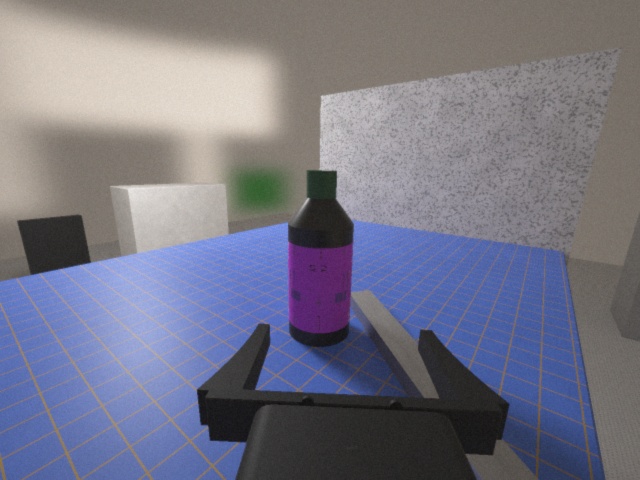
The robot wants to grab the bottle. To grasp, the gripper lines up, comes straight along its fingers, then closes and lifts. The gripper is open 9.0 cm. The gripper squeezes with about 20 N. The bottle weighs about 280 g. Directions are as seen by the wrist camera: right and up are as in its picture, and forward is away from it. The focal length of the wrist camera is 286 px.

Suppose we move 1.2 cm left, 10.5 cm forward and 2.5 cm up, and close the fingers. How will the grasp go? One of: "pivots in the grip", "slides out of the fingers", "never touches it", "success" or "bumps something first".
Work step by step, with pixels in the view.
Open fingertips: (276, 272) and (368, 275)
Their height above the table: 6.4 cm
Way in: clear.
The fingers overlap it by 2.5 cm from their tips.
Width at the pads: 6.0 cm
Once gripped, the pads press on it about 10° from head-on.
Weight: about 280 g
Center of mass: (320, 269)
The pads can hold that.
Answer: success
